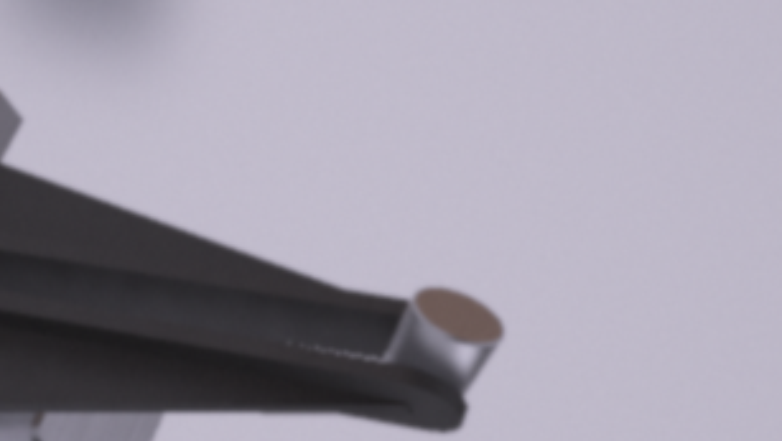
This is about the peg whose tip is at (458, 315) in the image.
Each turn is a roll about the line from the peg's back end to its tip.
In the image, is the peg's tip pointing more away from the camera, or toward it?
Toward

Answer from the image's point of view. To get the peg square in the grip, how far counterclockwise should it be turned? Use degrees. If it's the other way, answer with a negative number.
4

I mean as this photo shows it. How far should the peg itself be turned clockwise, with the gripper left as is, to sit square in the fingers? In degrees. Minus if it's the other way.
-4
